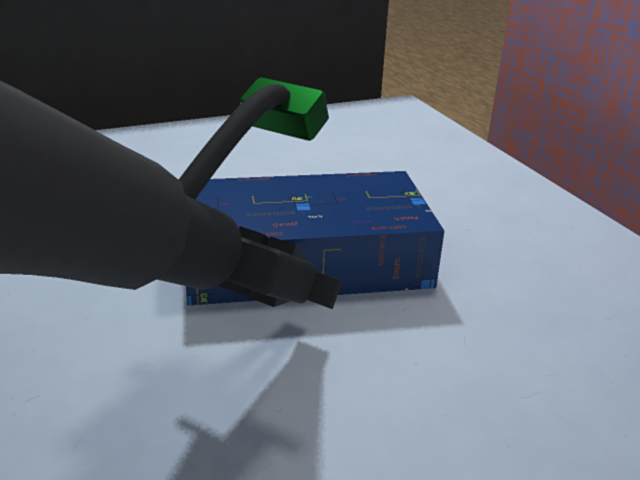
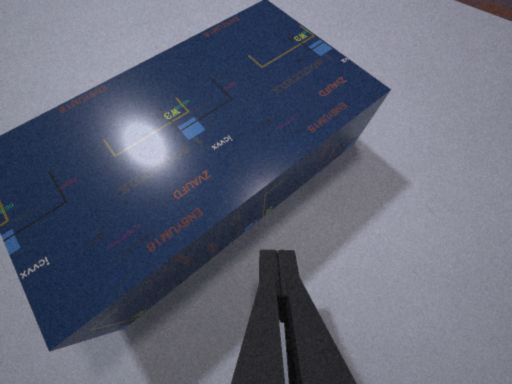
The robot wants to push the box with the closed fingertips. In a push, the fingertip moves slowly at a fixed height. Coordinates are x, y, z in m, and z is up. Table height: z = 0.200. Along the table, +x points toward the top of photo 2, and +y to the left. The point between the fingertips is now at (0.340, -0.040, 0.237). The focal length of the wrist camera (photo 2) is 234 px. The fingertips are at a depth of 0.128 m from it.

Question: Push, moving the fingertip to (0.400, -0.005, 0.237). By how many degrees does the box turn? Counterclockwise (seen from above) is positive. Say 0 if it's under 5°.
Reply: 0
